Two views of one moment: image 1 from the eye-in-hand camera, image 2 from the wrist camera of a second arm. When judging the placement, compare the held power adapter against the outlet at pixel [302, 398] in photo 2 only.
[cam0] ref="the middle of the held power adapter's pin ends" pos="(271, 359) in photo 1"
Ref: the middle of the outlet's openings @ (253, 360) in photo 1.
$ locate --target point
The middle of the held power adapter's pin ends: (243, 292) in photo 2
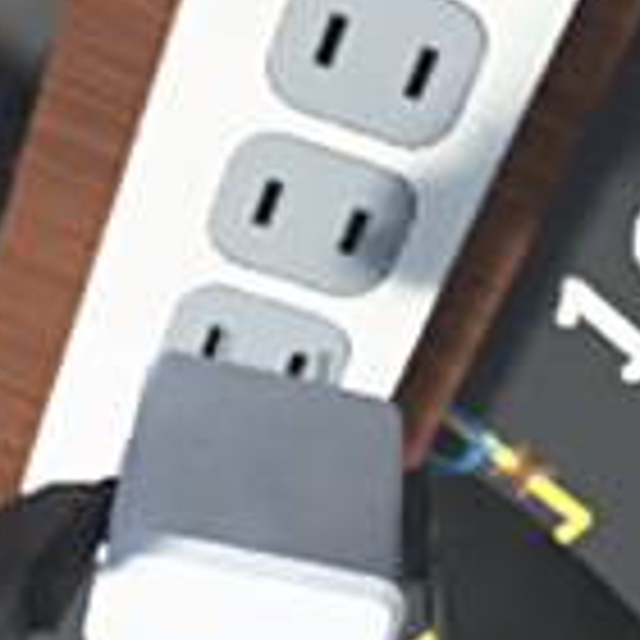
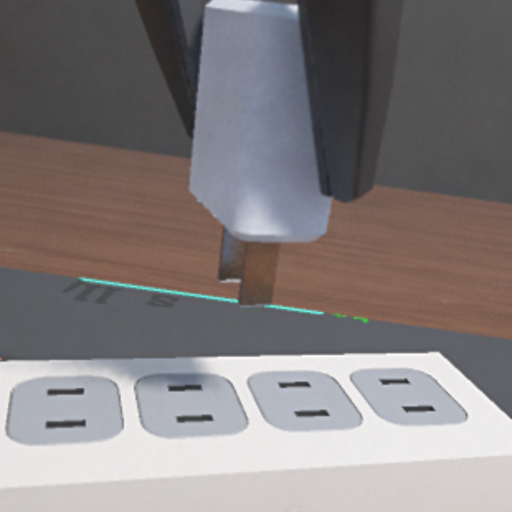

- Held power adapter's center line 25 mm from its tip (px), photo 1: (259, 475)
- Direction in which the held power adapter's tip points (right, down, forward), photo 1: [0.01, -0.59, 0.81]
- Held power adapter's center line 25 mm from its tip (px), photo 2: (259, 165)
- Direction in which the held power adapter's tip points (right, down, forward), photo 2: [-0.13, 0.91, 0.39]
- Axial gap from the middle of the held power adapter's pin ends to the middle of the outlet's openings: 25.5 mm
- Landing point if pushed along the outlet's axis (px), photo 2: (232, 406)
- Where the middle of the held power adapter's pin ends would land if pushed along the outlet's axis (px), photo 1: (276, 264)
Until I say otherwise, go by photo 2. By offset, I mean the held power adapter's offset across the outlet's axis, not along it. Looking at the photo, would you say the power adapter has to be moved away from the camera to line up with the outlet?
Yes
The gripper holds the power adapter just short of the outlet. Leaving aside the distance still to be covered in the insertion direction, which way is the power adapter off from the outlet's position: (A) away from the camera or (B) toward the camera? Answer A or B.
B
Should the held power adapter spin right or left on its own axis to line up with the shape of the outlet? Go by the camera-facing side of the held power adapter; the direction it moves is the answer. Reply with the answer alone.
Left
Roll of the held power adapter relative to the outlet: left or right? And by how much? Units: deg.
6° right
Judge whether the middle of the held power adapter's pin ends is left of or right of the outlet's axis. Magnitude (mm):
14.8 mm left
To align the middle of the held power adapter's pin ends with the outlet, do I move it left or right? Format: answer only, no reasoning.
Right
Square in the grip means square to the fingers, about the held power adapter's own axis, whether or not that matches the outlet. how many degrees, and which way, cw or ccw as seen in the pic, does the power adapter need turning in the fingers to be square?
17° ccw
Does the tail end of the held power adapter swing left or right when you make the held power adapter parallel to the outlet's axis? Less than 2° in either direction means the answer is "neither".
neither
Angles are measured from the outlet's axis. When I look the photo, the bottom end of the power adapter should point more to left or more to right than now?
right
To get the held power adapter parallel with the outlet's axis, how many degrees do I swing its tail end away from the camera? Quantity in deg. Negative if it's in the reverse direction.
1
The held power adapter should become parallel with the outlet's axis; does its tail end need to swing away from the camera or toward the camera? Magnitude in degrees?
1° away
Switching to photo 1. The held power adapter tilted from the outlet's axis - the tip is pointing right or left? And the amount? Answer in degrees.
1° right
